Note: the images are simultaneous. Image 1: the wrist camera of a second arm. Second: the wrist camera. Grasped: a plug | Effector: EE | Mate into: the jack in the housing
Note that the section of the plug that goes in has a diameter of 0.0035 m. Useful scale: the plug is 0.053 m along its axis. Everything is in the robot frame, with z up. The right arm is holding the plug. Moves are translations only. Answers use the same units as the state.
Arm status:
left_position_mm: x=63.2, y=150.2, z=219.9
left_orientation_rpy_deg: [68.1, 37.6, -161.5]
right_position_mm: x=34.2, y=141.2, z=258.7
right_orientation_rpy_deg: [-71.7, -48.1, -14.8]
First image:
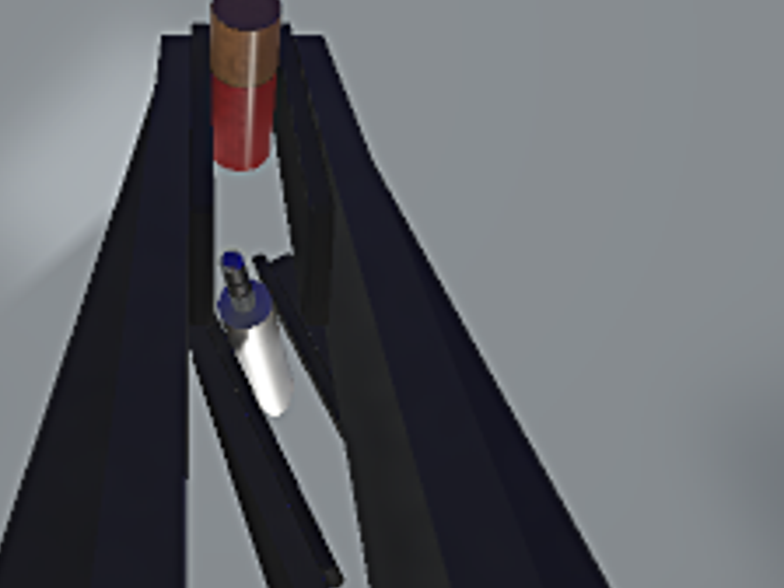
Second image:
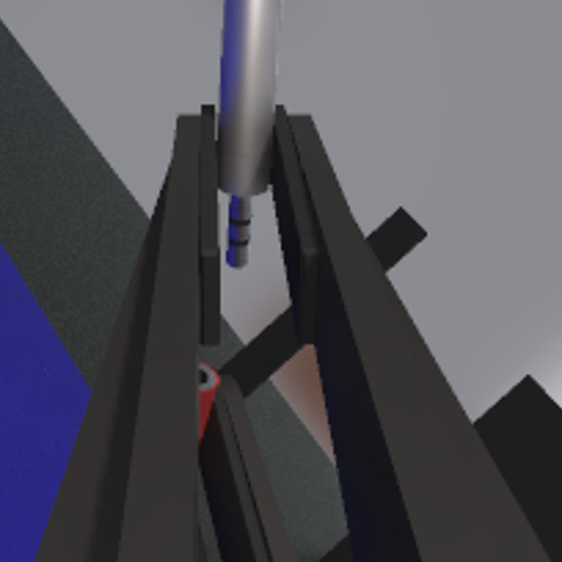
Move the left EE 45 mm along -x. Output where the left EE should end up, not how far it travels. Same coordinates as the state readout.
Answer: x=18.2, y=150.2, z=219.9
